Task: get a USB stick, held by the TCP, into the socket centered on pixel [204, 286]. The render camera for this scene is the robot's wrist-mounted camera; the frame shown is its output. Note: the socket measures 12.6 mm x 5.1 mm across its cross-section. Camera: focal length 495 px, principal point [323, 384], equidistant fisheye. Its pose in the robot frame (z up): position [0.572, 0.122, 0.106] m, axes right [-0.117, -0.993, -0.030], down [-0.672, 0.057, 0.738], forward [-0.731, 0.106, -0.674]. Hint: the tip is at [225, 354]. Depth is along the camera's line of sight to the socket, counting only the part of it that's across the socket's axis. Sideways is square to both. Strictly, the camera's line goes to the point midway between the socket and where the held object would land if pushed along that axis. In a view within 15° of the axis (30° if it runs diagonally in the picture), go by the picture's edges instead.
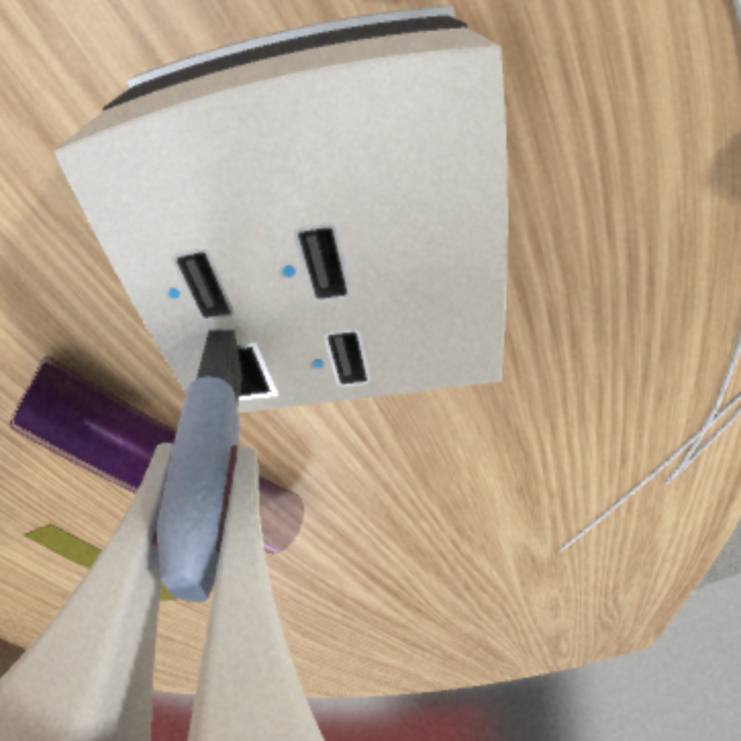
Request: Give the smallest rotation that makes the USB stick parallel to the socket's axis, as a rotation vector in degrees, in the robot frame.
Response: [-1, 0, 0]

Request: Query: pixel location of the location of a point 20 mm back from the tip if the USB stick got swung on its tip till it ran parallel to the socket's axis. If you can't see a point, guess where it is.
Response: [204, 449]

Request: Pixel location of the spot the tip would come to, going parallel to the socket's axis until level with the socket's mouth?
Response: [228, 345]

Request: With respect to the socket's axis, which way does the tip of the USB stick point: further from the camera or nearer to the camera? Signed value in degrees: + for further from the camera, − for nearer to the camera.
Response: 1

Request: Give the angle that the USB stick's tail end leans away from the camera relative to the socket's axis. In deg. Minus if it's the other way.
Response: -1

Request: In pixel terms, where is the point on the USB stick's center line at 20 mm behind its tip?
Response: [207, 449]

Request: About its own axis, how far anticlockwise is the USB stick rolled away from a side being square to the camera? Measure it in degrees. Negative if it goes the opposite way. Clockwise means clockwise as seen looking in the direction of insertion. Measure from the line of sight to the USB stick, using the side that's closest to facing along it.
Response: 15

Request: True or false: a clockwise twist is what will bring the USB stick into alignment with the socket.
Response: False

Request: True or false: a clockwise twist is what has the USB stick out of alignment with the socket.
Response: True

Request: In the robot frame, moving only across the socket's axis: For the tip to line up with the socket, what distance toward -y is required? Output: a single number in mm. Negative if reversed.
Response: -1

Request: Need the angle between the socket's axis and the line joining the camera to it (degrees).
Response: 39°

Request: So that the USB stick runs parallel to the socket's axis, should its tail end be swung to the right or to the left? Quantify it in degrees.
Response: Left, 1°

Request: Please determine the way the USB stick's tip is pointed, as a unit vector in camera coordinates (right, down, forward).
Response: [0.00, -0.74, 0.68]

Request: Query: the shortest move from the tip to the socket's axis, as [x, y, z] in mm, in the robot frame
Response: [13.0, 0.8, 0.0]

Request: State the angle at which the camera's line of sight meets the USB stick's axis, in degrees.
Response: 45°

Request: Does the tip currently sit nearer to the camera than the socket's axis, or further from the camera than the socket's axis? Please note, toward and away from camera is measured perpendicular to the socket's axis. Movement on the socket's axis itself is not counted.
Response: Further

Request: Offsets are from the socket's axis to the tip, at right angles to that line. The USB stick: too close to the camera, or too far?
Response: Too far
